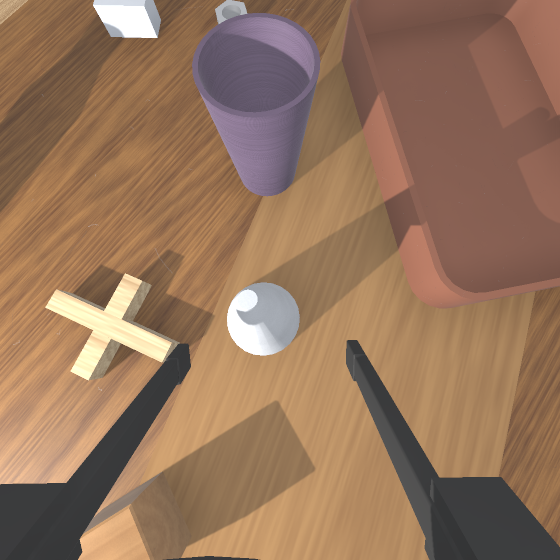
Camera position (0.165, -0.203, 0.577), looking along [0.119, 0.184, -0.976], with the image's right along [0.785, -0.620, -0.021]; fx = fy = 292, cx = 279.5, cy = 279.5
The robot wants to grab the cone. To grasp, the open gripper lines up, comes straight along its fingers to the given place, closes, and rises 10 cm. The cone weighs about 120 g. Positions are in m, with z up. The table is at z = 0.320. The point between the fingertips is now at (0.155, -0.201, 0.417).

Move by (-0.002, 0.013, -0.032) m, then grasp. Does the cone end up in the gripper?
No.

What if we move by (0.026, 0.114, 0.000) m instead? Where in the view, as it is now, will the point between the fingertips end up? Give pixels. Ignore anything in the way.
(187, 177)

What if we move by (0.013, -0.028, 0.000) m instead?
(320, 380)

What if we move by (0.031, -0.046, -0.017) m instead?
(361, 384)

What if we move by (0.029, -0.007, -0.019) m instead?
(315, 332)
